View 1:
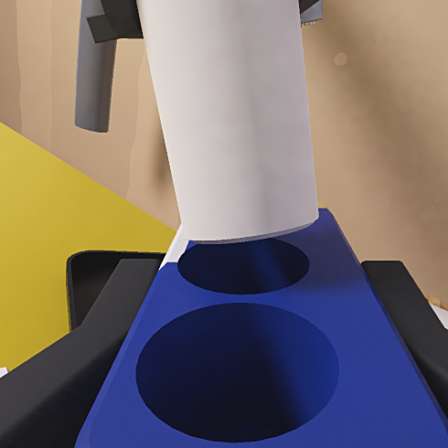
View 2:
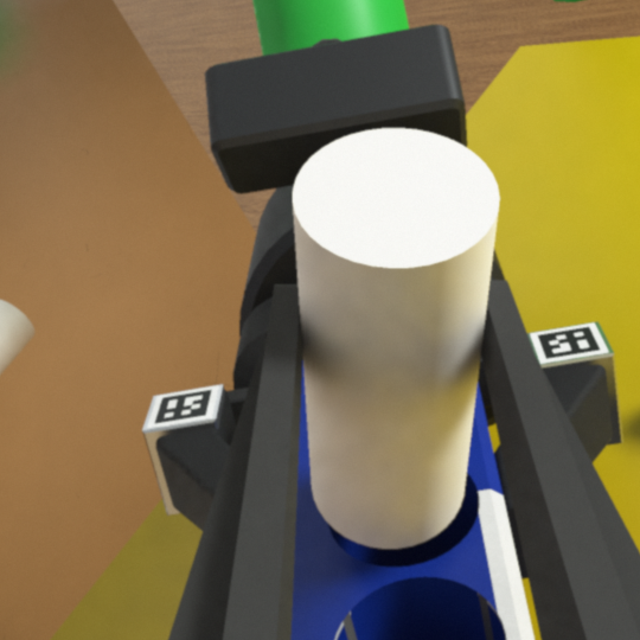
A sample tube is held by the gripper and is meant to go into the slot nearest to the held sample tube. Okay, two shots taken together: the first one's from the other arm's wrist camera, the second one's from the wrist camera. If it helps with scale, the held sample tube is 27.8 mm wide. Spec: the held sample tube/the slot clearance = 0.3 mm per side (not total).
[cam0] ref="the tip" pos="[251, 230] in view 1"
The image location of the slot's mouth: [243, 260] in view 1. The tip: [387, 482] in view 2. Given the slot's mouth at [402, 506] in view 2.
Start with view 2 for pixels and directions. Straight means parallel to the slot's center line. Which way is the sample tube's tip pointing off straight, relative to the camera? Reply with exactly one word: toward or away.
away

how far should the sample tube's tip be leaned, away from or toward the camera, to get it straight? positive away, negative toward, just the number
-14°

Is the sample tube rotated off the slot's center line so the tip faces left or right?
left

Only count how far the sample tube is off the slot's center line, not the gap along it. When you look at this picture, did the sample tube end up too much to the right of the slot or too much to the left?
left
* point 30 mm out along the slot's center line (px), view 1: [242, 107]
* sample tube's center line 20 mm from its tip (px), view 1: [236, 127]
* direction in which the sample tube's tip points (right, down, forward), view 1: [0.15, 0.95, 0.29]
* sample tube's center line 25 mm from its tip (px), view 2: [390, 399]
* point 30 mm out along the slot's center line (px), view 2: [376, 383]
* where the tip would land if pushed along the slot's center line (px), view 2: [393, 509]
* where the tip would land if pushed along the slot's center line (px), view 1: [251, 259]
